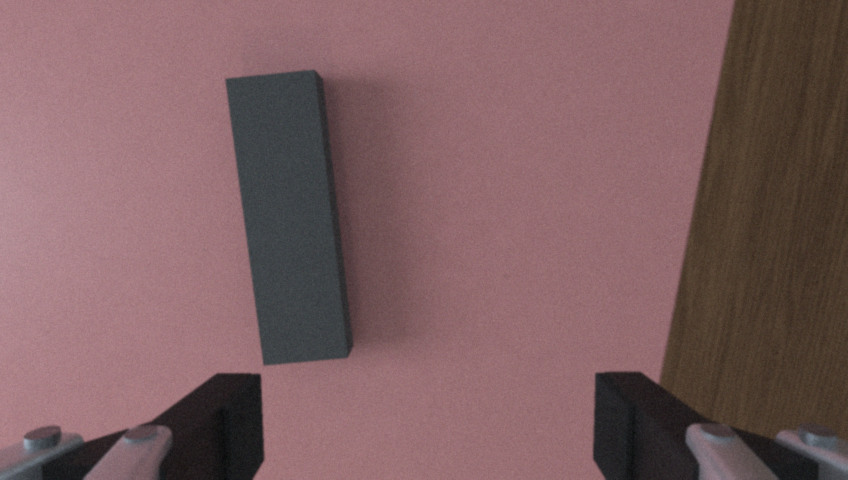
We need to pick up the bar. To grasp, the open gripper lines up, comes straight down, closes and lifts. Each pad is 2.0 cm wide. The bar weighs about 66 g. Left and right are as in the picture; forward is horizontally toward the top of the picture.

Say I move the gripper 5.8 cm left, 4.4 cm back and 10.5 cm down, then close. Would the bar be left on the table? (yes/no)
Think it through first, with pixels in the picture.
Open fingertips: (213, 403) and (378, 402)
Their height above the table: 1.3 cm
Way in: clear.
Between the pads: nothing. They close 0.8 cm to the side of it.
Answer: yes
